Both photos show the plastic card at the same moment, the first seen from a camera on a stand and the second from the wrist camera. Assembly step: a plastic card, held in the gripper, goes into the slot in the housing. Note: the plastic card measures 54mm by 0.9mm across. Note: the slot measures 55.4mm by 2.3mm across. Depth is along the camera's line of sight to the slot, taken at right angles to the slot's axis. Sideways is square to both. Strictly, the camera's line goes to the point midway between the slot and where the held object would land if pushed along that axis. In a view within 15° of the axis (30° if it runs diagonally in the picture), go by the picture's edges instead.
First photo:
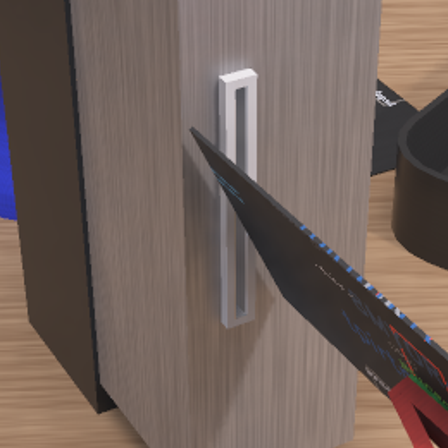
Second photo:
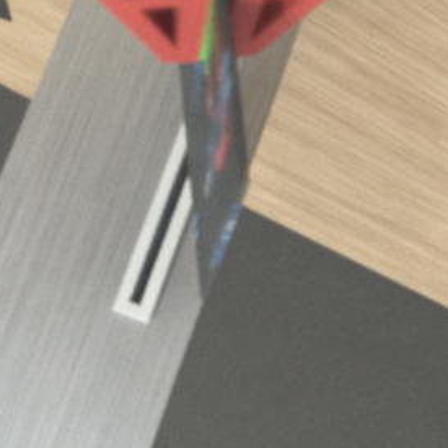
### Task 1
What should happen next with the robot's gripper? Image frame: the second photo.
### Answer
Turn the plastic card 24° clockwise, as seen from its rear end. Move the plastic card 0.7 mm left and 1.6 mm towards the camera. Then guide it straight in.
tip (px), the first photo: (240, 217)
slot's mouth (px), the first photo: (241, 208)
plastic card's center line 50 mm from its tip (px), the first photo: (382, 349)
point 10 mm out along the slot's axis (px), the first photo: (266, 233)
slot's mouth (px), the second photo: (184, 168)
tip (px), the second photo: (189, 161)
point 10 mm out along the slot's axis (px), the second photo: (187, 154)
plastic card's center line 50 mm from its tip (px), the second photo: (202, 64)
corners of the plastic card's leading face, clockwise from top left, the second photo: (176, 38), (180, 38), (204, 292), (199, 293)
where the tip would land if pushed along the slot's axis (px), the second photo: (189, 162)
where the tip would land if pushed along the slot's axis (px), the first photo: (239, 216)
